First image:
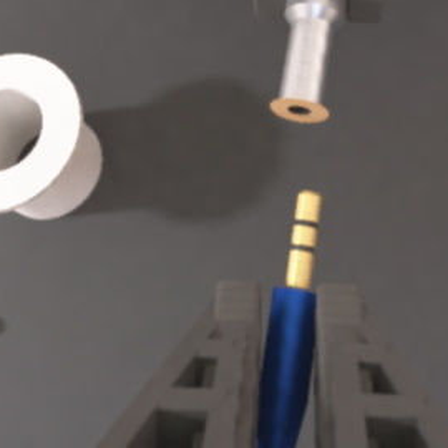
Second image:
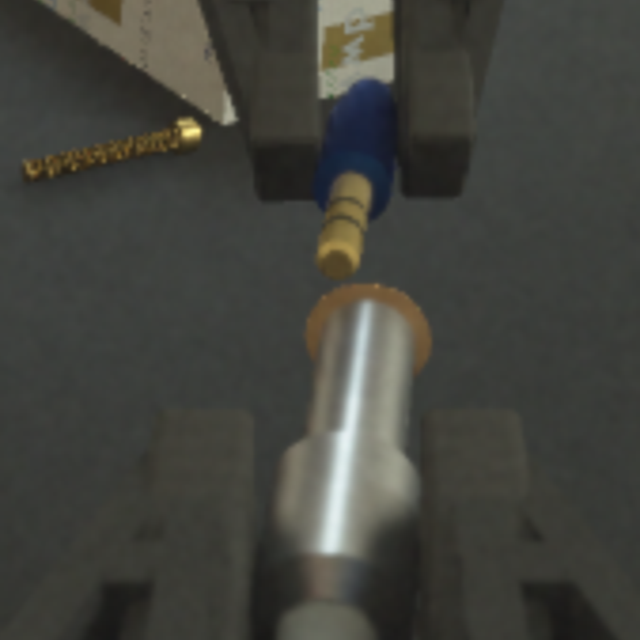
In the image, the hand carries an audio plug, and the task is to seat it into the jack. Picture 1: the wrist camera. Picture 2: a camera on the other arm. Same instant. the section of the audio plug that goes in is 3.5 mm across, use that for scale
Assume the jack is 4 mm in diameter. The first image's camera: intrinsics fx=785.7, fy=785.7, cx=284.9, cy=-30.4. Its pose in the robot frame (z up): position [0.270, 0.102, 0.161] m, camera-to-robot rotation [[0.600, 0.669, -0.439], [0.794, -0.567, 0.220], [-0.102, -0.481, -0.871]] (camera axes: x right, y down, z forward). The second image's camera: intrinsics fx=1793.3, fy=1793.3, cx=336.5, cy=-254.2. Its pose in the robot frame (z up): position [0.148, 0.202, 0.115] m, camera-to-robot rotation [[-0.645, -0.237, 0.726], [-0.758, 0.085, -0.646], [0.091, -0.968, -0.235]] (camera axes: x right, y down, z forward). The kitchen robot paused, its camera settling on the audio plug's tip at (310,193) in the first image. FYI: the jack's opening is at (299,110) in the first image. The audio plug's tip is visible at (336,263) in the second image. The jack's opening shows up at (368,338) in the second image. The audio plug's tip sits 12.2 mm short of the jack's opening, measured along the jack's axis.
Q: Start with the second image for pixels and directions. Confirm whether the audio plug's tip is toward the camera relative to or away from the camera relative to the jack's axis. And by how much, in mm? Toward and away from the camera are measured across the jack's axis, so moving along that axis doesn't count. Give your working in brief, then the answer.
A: The second image: leading end at (336,263), jack at (368,338)
The first image: leading end at (310,193), jack at (299,110)
Let g be the gap along the axis, d the offset away from the second image's camera, and s the offset to the right in the second image
s ≈ -3.3 mm
In the second image it looks 5.3 mm out along the axis: 0.59 g - 0.81 d - 0.02 s = 5.3
In the first image it looks 11.9 mm out along the axis: 0.93 g + 0.37 d + 0.07 s = 11.9
Solving: g = 12.1 mm, d = 2.4 mm
So: away, 2.4 mm
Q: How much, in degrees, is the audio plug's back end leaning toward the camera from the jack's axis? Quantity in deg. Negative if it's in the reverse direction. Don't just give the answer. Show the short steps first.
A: Leading end at (336,263)
30 mm back along its center line: (366,117)
If it were straight, that would be at (367,85)
The difference has a component of 30.9 px away from the camera
At about 9.19 px/mm, that's 30.9 / 9.19 = 3.4 mm
Its back end leans asin(3.4 / 30) = 7° that way, so its leading end points toward the camera
So: -7
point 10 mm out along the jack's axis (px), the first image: (289,171)
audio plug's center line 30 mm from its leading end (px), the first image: (280,417)
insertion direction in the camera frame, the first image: [0.16, -0.83, 0.53]
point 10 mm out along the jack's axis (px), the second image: (378,261)
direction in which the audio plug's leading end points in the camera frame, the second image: [-0.09, 0.19, -0.98]
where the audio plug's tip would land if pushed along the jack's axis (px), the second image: (320,357)
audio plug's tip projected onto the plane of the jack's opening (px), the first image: (321,118)
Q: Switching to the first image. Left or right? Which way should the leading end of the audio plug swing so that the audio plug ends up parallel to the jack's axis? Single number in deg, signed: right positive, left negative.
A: 0
